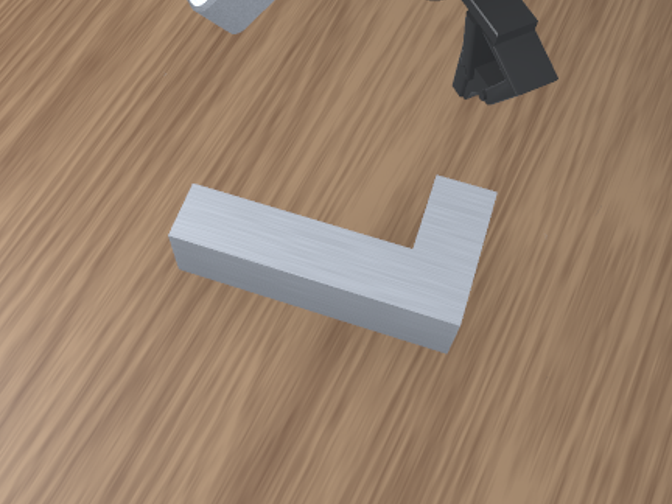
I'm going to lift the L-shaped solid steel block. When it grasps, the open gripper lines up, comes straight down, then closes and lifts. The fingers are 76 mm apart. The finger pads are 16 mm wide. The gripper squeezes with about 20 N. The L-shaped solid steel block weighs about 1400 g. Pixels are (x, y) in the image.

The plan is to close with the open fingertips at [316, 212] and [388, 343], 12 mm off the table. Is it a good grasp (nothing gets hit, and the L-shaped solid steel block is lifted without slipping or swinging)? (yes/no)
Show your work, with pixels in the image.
Way in: clear.
The fingers overlap it by 23 mm from their tips.
Width at the pads: 54 mm
Once gripped, the pads press on it about 30° from head-on.
Weight: about 1400 g
Center of mass: [350, 261], 8 mm horizontally from the middle of where it's gripped
That's more twist than the pads can resist.
Answer: no
